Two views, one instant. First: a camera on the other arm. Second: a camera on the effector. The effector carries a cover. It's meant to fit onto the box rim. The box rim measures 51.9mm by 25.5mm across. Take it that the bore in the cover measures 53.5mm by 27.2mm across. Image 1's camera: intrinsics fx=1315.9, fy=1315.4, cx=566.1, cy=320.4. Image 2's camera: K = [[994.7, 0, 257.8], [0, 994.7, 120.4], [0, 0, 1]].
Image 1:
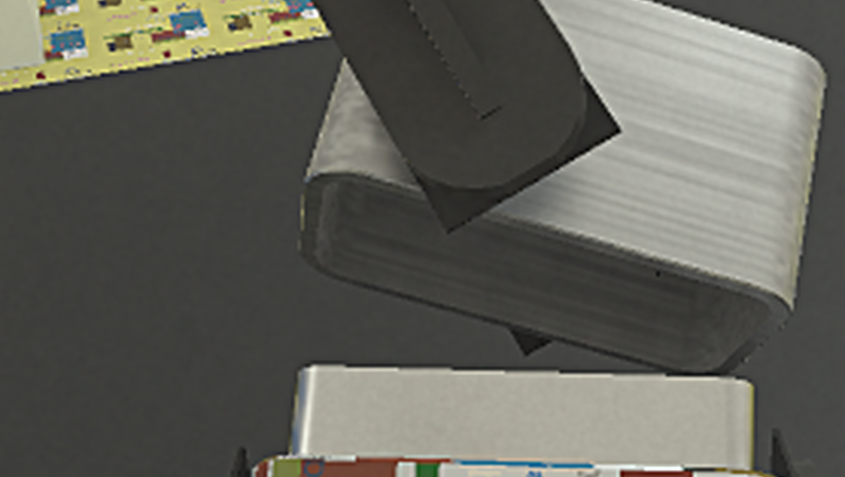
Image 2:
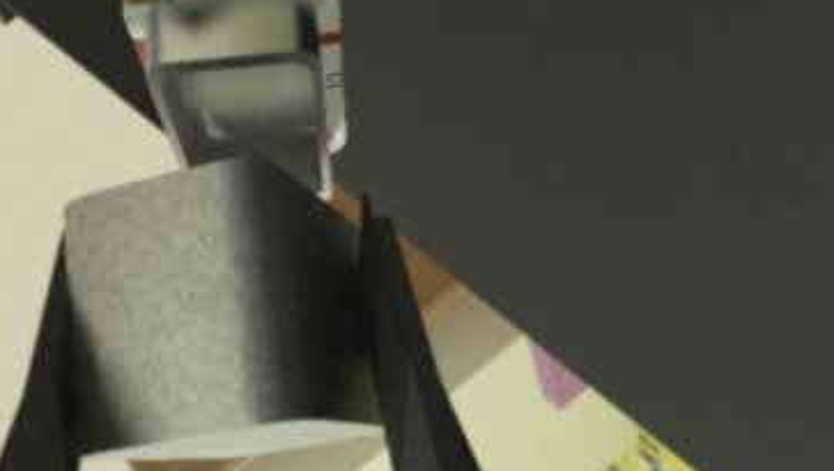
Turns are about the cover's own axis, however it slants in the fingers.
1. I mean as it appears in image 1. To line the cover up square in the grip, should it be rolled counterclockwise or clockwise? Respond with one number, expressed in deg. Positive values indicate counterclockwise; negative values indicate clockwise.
+22
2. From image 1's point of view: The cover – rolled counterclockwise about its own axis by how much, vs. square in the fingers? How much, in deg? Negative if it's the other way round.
-22
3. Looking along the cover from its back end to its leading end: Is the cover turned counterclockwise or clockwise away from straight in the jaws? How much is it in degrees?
22 degrees counterclockwise
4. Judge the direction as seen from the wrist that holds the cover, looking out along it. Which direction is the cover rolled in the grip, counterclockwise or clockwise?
counterclockwise
